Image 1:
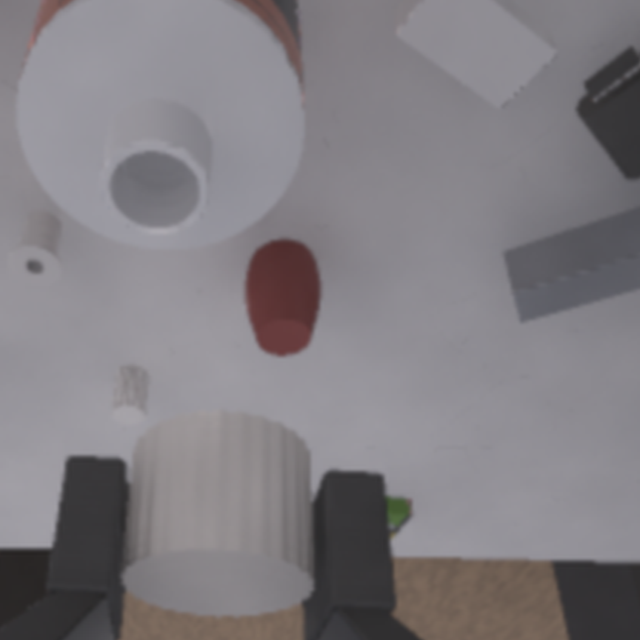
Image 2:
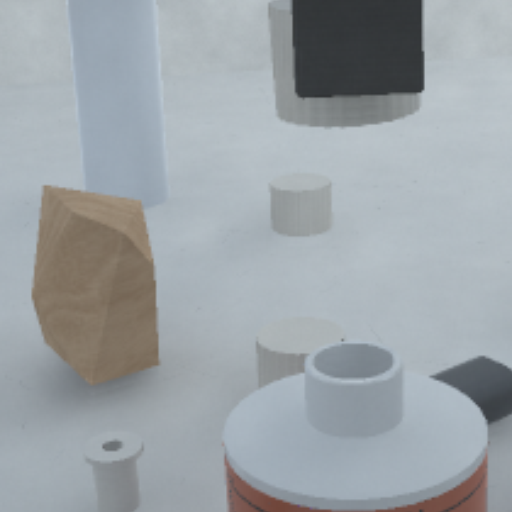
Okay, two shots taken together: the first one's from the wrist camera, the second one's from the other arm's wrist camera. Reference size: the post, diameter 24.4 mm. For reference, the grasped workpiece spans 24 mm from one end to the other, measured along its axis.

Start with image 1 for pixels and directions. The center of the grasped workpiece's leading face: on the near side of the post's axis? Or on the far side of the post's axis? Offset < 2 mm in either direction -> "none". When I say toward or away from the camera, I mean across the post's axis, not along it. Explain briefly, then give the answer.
Image 1: leading end at [221, 459], post at [154, 191]
Image 2: leading end at [348, 109], post at [353, 360]
Let g be the gap along the axis, d the offset away from image 1's camera, and s the offset to the right in image 1
s ≈ 16.4 mm
In image 1 it looks 41.8 mm out along the axis: 0.63 g + 0.78 d - 0.06 s = 41.8
In image 2 it looks 53.2 mm out along the axis: 0.9 g - 0.03 d - 0.44 s = 53.2
Solving: g = 67.1 mm, d = 0.6 mm
So: none

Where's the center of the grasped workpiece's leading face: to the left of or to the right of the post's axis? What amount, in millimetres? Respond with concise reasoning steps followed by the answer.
Leading end at [221, 459], post at [154, 191]
Gap along the axis ≈ 67.2 mm
Pushed straight on, it lands at [229, 200]
Its miss has a component of 74.6 px right
Scale that way ≈ 4.55 px/mm
Offset = 74.6 / 4.55 = 16.4 mm
So: 16.4 mm right
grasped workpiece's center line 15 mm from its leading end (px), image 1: [218, 537]
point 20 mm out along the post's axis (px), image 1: [148, 256]
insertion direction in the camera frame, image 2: [0.03, 0.95, 0.30]
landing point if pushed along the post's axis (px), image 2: [354, 392]
